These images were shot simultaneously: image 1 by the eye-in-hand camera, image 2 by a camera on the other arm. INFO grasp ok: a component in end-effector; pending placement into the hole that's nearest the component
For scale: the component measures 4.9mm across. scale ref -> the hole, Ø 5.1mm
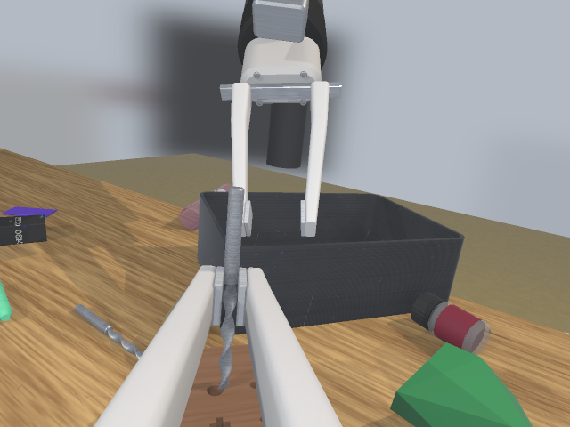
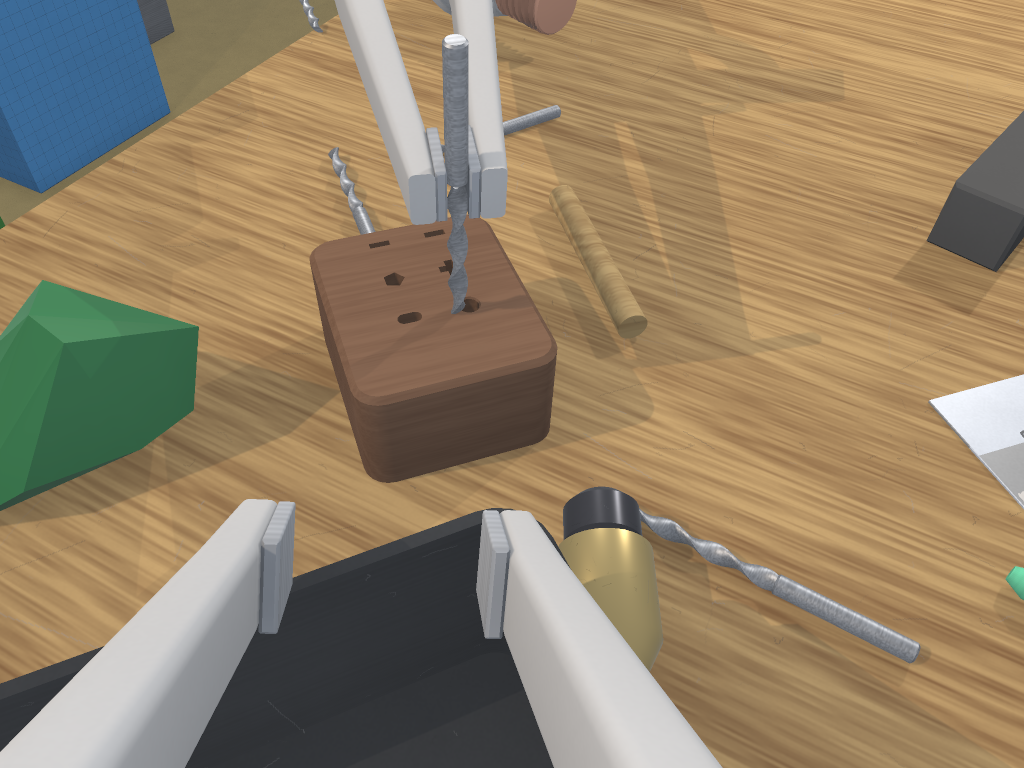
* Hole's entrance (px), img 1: [215, 389]
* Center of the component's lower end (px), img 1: [224, 386]
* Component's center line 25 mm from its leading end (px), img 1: [228, 321]
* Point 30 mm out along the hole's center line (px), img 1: [219, 314]
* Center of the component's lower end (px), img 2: [458, 308]
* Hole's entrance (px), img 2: [469, 304]
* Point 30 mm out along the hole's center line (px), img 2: [467, 204]
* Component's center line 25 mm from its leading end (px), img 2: [457, 231]
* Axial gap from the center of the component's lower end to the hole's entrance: 0.3 mm
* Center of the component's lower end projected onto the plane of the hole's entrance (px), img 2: [458, 309]
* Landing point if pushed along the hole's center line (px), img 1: [223, 386]

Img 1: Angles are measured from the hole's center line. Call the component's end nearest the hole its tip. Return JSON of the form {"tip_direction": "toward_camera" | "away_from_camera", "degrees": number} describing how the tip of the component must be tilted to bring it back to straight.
{"tip_direction": "away_from_camera", "degrees": 4}

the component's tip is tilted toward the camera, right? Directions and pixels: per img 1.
yes

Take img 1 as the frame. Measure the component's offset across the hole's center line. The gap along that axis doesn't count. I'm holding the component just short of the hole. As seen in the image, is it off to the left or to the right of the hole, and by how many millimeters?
To the right, 3.0 mm

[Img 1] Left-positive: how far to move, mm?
3.0 mm

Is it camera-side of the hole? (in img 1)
No.

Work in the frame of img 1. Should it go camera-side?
Yes.
